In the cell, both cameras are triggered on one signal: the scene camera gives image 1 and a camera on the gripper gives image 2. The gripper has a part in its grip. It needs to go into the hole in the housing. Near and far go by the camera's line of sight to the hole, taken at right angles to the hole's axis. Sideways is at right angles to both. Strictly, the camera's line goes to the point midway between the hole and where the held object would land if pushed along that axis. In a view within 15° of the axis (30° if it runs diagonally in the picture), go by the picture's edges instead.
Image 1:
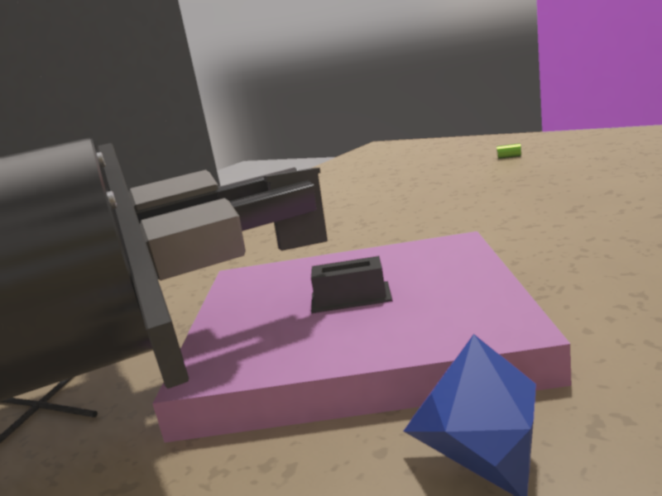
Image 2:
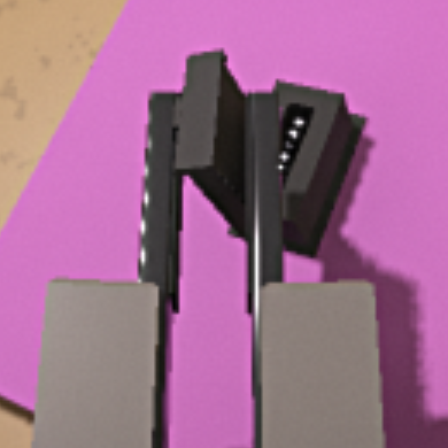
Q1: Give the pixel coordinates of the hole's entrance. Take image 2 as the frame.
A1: (284, 147)
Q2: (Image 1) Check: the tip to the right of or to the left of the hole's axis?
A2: left
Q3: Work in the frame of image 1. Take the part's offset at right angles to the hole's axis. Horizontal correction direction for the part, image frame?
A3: right
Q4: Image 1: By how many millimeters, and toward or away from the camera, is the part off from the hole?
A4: 3 mm toward the camera.
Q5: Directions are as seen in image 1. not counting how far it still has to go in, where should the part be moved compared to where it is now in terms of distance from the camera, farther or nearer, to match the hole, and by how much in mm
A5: farther, 3 mm
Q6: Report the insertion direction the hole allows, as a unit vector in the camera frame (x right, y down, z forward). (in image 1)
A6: [0.16, 0.94, 0.32]
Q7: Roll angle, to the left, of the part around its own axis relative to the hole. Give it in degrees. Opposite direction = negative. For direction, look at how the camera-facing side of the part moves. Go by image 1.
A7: -20
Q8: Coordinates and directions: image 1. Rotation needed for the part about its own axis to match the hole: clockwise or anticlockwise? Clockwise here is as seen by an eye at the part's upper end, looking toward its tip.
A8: clockwise
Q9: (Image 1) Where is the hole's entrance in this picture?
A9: (345, 266)
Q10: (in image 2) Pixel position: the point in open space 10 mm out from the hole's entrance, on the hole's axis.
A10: (272, 122)
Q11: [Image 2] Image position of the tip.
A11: (262, 193)
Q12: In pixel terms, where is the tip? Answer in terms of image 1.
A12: (303, 245)
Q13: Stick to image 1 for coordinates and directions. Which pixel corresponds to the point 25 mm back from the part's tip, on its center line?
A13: (292, 177)
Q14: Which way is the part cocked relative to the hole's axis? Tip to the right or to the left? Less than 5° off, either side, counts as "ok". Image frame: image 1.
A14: ok
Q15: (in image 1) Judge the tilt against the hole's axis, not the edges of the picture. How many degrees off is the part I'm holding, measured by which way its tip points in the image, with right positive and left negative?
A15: -2°
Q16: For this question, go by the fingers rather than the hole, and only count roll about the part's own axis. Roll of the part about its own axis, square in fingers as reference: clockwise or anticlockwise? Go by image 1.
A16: clockwise
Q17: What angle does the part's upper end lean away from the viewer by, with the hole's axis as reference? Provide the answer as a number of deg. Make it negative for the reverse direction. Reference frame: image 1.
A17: 7
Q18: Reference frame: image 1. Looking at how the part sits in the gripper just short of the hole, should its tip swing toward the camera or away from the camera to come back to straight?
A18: Its tip should swing 7° away from the camera.
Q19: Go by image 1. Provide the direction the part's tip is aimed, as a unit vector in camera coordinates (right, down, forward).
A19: [0.14, 0.97, 0.20]
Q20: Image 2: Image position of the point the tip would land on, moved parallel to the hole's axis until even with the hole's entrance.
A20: (279, 221)
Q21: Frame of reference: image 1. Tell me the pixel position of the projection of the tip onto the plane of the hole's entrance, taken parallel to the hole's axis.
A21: (308, 276)
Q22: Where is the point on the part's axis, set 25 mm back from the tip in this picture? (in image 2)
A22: (204, 114)
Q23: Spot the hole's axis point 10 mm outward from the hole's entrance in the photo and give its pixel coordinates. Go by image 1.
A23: (341, 241)
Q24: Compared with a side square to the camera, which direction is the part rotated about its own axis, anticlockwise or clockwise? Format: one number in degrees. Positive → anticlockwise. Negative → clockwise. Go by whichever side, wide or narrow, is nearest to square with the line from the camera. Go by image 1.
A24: 15
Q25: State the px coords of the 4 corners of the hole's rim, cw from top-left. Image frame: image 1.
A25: (321, 267), (369, 260), (370, 265), (321, 273)
